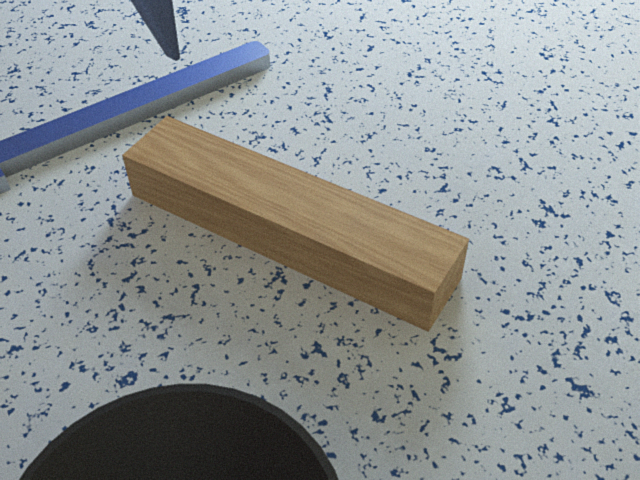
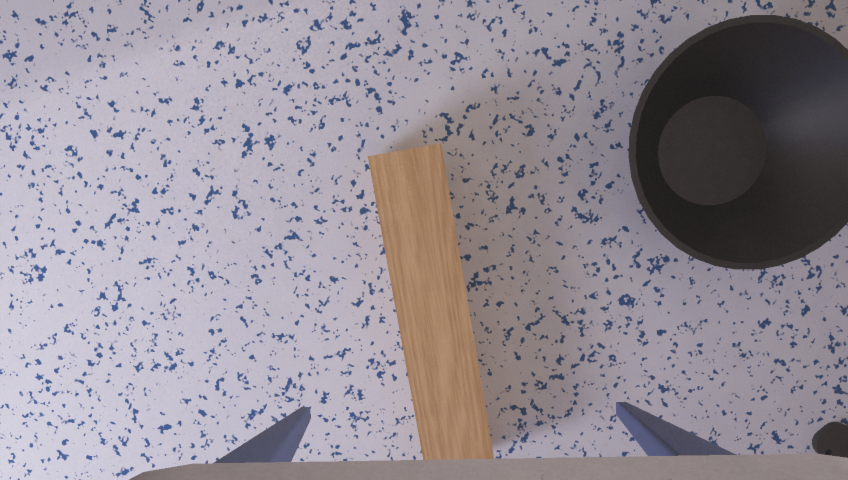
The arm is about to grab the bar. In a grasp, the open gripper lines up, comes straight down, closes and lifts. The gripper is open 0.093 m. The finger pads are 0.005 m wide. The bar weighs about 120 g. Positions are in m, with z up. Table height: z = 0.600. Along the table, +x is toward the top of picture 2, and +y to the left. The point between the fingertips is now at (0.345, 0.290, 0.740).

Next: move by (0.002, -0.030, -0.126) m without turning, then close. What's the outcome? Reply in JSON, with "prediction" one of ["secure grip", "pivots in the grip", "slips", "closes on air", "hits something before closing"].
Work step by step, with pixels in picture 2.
Open fingertips: (416, 309) and (584, 306)
Their height above the table: 0.014 m
Way in: a finger hits the bar at (415, 312).
Answer: {"prediction": "hits something before closing"}

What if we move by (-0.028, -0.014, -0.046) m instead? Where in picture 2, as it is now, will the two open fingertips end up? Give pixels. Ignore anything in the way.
(372, 429) and (604, 425)

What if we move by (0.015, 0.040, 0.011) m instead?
(158, 379) and (490, 374)

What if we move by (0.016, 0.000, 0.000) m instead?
(309, 363) and (617, 358)

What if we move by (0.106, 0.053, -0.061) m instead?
(207, 94) and (437, 90)
